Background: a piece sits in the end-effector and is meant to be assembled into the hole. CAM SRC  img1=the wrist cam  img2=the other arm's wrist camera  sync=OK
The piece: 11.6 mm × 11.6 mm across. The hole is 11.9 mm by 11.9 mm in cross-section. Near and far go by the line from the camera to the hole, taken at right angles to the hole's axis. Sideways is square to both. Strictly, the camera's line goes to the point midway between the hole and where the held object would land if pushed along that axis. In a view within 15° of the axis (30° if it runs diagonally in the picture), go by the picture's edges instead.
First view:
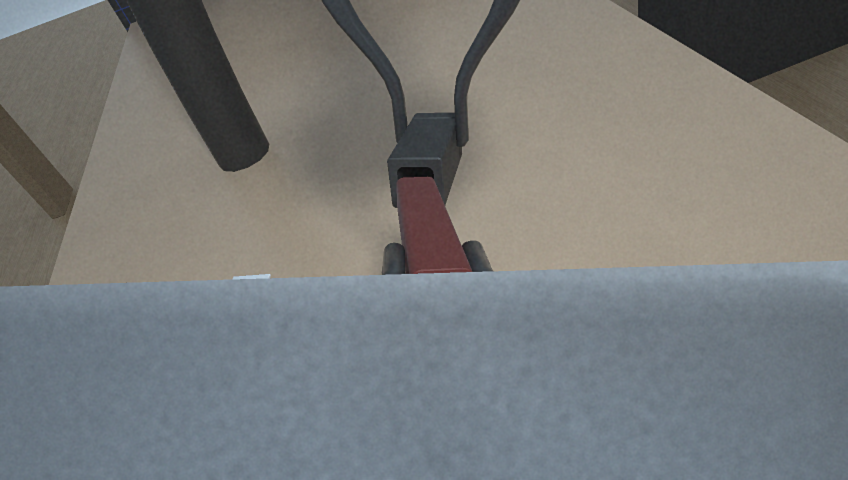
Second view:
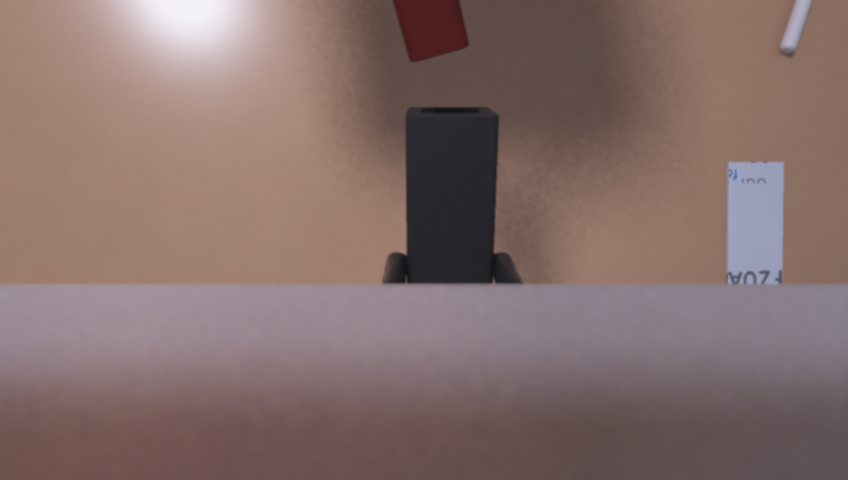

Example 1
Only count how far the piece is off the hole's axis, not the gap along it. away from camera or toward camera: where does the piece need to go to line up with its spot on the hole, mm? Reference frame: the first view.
away from camera, 2.4 mm
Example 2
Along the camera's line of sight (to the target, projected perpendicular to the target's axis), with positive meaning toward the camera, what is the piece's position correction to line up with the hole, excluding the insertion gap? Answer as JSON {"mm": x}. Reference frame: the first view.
{"mm": -2.4}
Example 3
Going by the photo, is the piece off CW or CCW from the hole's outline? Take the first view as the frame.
It's off 2.9° CW.
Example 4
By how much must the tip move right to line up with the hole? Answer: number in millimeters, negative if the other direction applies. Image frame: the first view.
-1.4
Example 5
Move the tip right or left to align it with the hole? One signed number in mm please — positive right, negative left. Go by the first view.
-1.4
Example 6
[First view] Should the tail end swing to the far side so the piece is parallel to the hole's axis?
yes
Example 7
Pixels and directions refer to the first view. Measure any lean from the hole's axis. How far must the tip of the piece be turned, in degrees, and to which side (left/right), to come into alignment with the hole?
9.0 degrees, right
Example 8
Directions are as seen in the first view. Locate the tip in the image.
(416, 195)
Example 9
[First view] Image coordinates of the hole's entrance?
(416, 184)
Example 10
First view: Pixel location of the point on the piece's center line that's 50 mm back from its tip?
(430, 252)
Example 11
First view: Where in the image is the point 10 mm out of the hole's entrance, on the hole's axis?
(410, 197)
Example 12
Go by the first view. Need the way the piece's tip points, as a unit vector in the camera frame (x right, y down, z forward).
[-0.08, -0.32, 0.94]
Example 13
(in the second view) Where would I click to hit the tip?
(439, 49)
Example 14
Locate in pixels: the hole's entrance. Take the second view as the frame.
(450, 110)
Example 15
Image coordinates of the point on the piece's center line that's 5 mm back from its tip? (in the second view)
(432, 23)
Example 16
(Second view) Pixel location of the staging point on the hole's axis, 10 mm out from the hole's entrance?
(451, 58)
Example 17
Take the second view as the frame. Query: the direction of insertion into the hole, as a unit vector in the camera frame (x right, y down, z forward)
[0.00, 0.95, 0.30]
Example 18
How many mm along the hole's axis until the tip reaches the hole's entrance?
11.7 mm
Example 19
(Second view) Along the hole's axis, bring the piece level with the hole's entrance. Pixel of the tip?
(439, 111)
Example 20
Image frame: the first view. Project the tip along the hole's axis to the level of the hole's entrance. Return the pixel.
(423, 179)
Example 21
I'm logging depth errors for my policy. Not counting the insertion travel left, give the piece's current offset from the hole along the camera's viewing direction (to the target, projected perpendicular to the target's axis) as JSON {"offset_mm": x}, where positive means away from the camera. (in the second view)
{"offset_mm": -1.6}
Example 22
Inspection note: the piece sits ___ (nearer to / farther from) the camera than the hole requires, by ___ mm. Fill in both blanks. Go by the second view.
Nearer to, 1.6 mm
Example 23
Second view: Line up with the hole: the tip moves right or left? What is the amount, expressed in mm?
right, 2.3 mm
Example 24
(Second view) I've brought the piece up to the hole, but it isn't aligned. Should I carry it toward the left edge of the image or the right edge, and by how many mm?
The right edge, 2.3 mm
